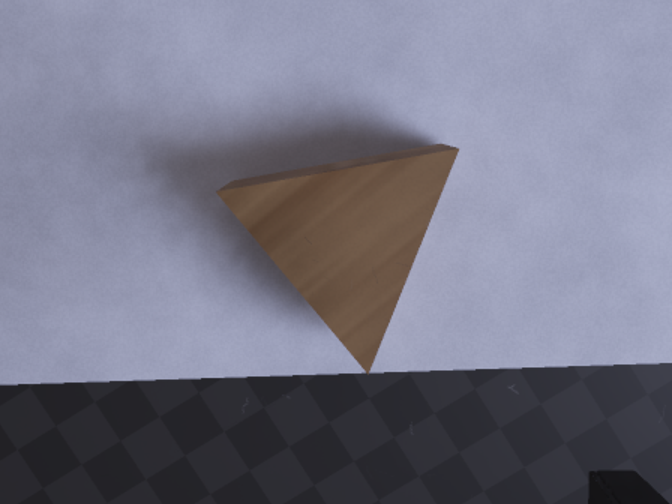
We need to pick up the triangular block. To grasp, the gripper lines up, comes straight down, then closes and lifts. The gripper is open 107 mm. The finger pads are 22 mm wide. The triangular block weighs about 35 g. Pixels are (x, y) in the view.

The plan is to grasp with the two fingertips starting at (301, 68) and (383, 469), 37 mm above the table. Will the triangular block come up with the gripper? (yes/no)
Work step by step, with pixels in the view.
Way in: clear.
Between the pads: nothing. They close 4 mm short of it.
Answer: no
